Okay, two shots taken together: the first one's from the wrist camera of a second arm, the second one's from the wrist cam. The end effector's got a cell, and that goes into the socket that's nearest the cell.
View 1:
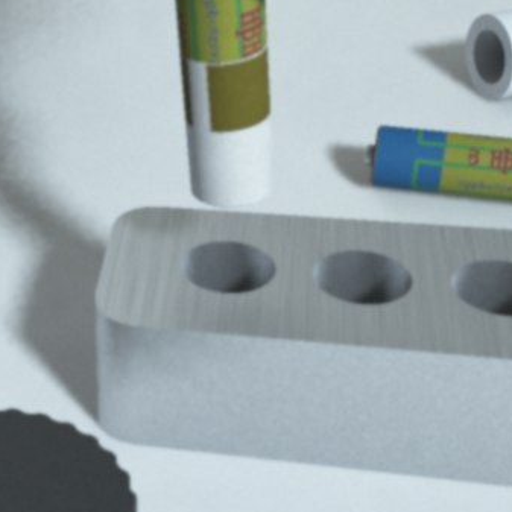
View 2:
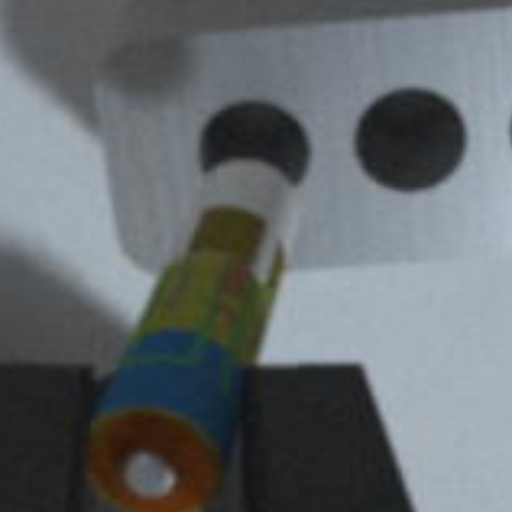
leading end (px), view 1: (232, 188)
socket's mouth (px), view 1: (227, 266)
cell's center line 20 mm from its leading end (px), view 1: (222, 46)
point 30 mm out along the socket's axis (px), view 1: (240, 64)
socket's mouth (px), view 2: (253, 153)
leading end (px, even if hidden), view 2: (248, 205)
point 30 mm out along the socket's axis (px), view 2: (238, 291)
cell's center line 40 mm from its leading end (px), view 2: (162, 436)
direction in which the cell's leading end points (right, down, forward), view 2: [0.21, -0.33, 0.92]
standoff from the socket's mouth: 12 mm
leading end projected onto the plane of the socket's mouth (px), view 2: (253, 155)
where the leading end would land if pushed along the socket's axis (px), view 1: (227, 267)
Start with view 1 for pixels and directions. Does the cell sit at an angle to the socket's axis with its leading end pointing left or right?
right
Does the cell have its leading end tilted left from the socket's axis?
no
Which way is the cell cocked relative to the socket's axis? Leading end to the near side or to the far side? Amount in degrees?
near side, 1°
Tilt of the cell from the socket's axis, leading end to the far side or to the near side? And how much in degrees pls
near side, 1°
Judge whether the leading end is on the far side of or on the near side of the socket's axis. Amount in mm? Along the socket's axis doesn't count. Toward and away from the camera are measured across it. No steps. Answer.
0 mm
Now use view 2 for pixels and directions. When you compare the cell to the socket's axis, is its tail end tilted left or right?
left
